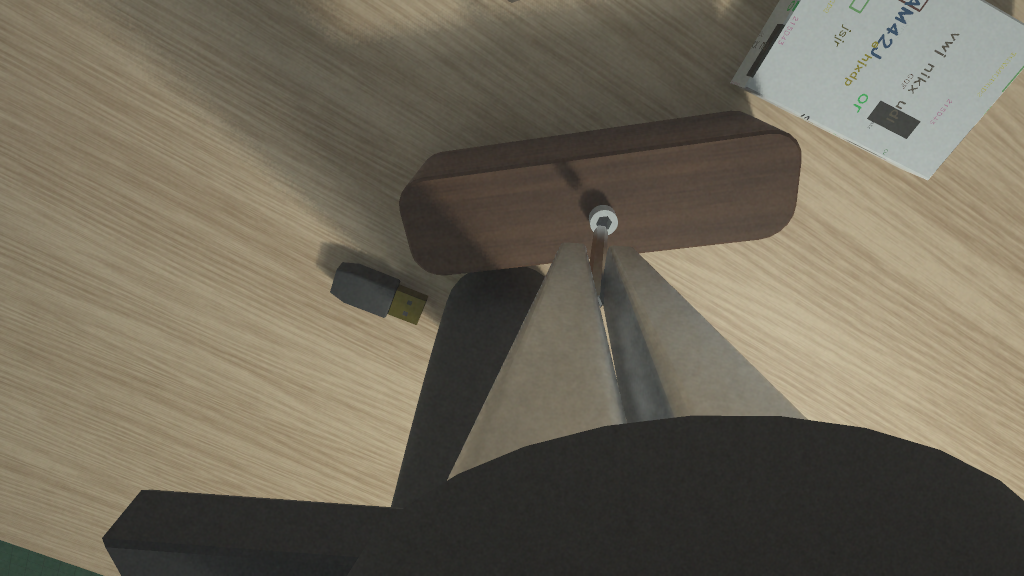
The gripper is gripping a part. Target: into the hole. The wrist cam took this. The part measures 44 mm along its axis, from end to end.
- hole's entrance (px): x=604, y=223
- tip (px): x=601, y=231
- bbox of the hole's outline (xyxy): [596, 216, 611, 230]
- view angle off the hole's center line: 22°
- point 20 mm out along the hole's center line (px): x=613, y=252
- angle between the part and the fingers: 9°
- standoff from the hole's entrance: 0.0049 m
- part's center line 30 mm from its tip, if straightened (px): x=615, y=283
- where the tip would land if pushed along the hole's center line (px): x=599, y=224

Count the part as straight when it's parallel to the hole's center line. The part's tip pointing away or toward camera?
away

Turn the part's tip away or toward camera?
toward

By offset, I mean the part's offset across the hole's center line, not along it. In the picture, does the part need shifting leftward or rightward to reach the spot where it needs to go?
It needs shifting rightward.

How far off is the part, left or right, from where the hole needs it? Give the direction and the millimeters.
1.4 mm left

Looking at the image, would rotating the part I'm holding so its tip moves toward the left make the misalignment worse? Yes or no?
No

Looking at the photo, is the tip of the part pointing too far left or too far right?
It's pointing too far right.

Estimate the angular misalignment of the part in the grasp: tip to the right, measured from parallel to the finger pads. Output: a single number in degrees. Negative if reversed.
8

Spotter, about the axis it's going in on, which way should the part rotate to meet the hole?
Counterclockwise

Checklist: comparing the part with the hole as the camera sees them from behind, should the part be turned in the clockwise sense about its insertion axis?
No
